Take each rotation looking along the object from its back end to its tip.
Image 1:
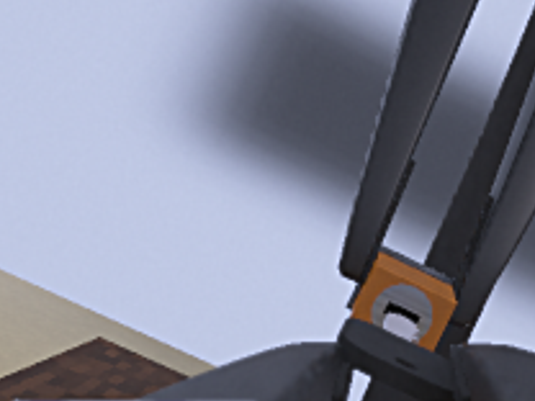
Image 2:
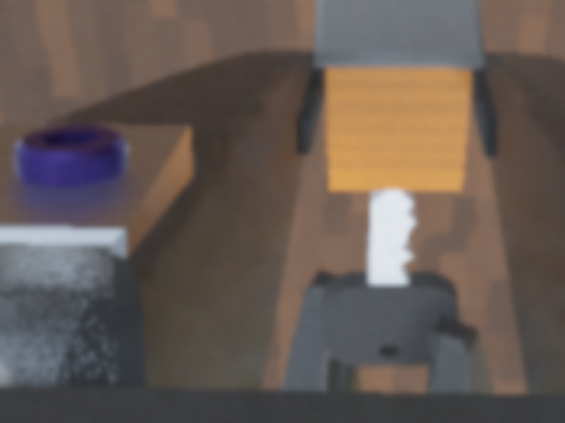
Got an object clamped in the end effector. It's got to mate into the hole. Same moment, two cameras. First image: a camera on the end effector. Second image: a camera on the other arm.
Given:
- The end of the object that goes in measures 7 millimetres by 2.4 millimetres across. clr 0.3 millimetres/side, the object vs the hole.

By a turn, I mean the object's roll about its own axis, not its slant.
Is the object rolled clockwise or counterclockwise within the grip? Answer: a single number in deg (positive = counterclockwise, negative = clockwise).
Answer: -25
